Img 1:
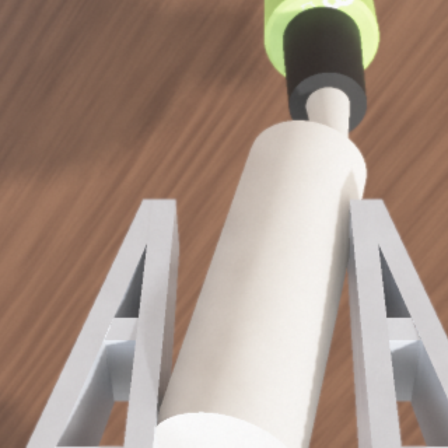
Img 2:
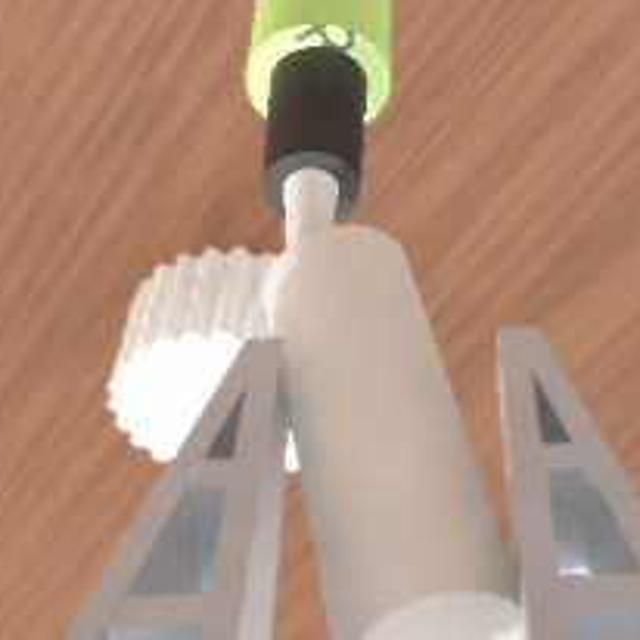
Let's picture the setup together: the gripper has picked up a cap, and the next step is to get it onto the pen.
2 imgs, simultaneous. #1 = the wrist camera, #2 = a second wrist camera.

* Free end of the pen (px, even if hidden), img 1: (332, 157)
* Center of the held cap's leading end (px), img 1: (307, 165)
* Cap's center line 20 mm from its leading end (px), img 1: (268, 306)
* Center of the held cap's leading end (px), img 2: (336, 282)
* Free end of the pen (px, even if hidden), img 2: (305, 269)
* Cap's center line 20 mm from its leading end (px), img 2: (385, 460)
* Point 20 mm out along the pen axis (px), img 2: (292, 468)
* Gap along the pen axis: 1.6 mm
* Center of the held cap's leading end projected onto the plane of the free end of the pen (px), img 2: (337, 268)
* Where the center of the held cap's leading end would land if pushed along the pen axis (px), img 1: (307, 156)
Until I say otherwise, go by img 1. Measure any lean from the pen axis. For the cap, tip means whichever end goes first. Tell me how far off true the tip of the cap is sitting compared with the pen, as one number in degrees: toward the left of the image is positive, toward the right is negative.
-12.9°
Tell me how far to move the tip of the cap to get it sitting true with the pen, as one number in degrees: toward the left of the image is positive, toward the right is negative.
12.9°
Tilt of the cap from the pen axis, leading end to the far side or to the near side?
Near side
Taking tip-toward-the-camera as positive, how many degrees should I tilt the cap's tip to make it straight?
-4.3 degrees
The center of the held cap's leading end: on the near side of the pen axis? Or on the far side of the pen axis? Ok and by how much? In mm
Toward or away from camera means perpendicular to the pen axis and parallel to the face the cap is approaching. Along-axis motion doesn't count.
Near side, 0.3 mm
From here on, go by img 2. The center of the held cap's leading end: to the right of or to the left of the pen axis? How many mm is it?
Right, 2.7 mm
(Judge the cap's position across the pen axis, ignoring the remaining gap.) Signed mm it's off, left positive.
-2.7 mm
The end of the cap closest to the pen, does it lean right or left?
It leans left.
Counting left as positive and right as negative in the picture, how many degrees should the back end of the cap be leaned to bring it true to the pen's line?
11.7°
